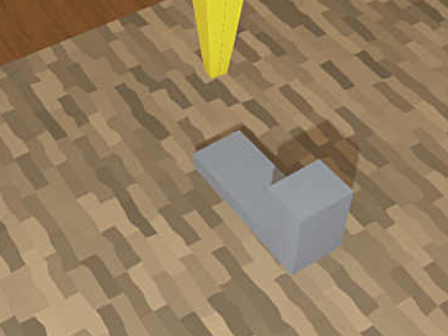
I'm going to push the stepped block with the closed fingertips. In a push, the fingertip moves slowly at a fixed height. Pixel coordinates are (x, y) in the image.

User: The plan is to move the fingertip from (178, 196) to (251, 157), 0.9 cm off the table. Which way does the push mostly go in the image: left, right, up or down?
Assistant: right

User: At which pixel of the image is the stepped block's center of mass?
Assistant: (283, 204)

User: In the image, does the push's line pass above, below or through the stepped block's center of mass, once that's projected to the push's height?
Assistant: Above it

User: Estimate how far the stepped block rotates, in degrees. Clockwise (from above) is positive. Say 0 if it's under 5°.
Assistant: 31
